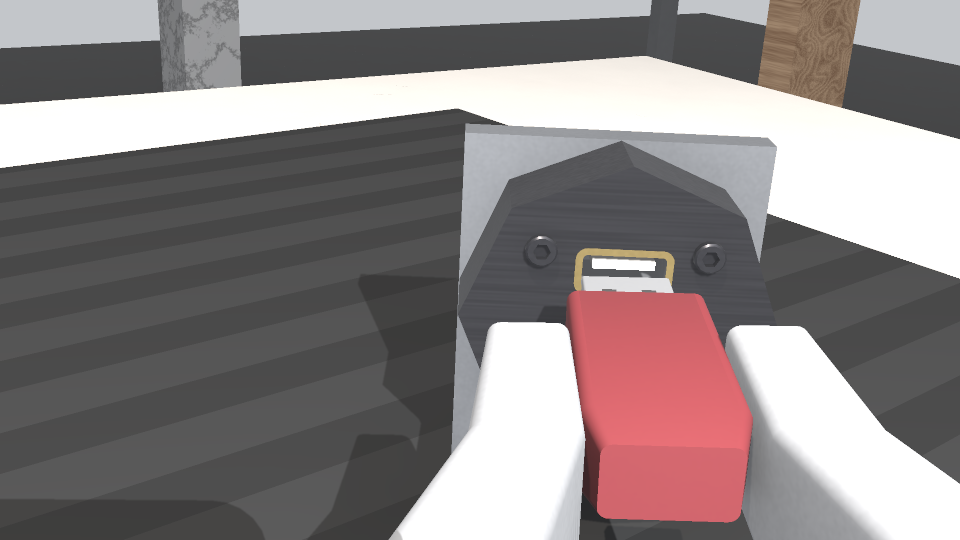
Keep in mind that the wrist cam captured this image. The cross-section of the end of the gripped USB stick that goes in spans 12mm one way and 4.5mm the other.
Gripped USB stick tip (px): (624, 291)
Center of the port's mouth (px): (623, 272)
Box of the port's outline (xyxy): [580, 254, 667, 290]
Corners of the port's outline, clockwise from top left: (583, 254), (667, 258), (663, 290), (580, 287)
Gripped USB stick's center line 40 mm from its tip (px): (660, 439)
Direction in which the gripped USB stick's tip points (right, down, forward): [0.03, -0.37, 0.93]
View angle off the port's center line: 23°
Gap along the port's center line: 14.1 mm
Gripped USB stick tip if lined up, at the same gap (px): (636, 310)
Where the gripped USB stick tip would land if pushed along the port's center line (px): (612, 255)

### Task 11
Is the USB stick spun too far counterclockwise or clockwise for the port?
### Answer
Counterclockwise

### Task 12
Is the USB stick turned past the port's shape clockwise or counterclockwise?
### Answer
counterclockwise

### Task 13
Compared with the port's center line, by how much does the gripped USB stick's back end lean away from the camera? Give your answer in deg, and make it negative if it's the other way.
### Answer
-1

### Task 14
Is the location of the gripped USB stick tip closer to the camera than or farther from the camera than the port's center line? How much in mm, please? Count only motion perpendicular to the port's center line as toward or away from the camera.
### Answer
Closer, 3.3 mm

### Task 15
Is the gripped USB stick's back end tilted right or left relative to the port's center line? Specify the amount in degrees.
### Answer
Left, 2°

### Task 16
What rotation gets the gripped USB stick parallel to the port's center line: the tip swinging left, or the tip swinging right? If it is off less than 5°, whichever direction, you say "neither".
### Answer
neither

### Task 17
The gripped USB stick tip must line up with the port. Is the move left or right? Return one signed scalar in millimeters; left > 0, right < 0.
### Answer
-0.8

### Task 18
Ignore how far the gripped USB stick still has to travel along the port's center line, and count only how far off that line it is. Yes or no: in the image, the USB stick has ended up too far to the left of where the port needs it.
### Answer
Yes
